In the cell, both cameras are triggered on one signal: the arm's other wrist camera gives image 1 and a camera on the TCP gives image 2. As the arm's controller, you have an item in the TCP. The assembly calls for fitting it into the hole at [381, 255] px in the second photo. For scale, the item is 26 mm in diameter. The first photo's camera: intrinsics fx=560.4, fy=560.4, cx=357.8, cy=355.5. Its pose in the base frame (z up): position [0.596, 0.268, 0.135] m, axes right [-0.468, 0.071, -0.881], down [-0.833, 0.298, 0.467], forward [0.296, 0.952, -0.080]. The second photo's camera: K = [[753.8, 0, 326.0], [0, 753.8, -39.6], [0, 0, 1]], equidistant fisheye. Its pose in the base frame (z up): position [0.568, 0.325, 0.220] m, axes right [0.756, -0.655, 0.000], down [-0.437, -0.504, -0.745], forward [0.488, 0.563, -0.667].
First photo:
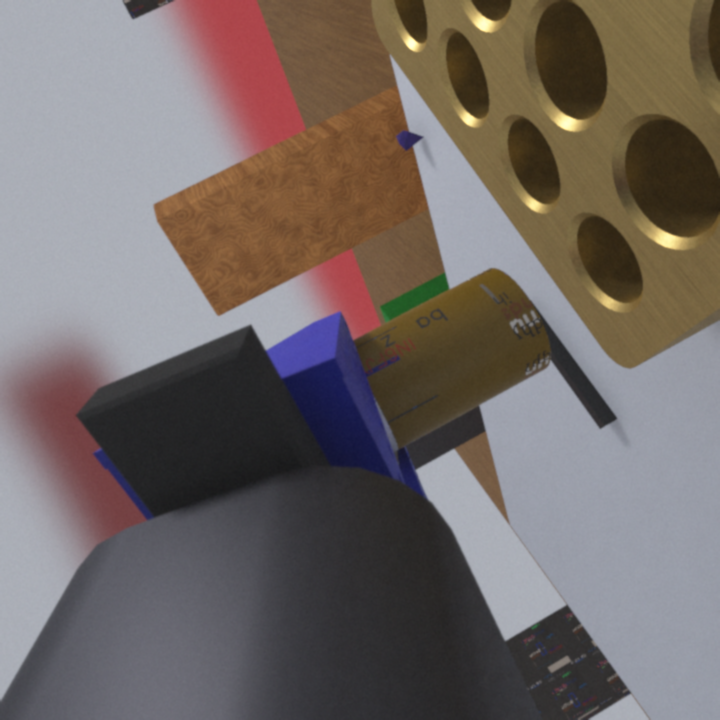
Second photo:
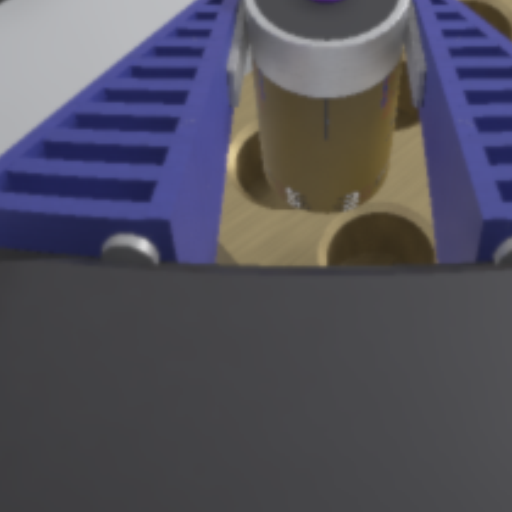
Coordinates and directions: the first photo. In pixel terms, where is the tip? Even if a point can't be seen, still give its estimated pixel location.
(516, 318)
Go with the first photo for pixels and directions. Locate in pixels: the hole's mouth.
(661, 184)
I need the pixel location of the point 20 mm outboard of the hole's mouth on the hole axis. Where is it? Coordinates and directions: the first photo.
(584, 225)
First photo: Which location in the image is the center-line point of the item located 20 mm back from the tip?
(440, 359)
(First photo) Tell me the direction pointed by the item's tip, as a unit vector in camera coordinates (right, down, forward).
[0.88, -0.47, 0.08]
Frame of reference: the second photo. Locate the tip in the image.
(326, 160)
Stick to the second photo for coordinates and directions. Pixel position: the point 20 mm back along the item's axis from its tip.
(326, 101)
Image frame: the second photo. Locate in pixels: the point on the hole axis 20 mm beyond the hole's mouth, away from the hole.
(386, 217)
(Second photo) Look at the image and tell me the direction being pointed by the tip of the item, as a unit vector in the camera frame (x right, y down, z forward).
[0.00, 0.74, 0.67]
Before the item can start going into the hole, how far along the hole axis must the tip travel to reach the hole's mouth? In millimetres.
40.0 mm
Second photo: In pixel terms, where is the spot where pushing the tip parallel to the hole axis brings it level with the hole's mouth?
(326, 246)
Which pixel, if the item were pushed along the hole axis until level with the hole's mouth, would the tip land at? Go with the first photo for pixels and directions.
(664, 239)
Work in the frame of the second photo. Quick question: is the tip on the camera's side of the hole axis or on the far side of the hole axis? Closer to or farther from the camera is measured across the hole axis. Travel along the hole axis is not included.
Far side
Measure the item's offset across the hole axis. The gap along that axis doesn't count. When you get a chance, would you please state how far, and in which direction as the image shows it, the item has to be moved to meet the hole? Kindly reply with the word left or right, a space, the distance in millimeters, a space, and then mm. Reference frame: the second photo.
right 13.7 mm
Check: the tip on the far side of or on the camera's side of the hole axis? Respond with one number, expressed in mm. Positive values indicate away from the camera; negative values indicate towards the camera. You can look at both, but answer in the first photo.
8.2
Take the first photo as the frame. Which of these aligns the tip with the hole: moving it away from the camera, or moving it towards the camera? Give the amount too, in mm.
8.2 mm towards
